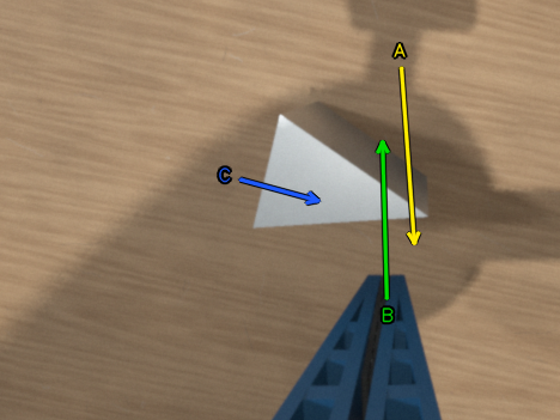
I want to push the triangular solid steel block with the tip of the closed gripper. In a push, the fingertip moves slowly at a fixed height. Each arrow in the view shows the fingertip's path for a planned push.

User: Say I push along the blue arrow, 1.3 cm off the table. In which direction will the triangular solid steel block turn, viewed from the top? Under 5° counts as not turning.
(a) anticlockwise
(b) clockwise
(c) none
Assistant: a
